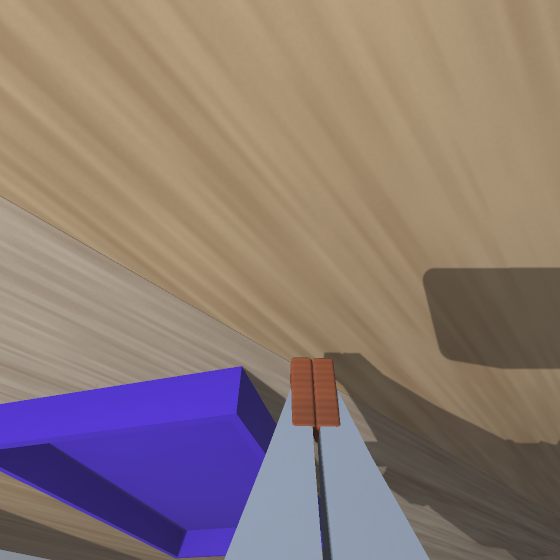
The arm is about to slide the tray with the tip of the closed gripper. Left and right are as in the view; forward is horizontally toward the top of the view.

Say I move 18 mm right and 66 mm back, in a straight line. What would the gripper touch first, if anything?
Nothing
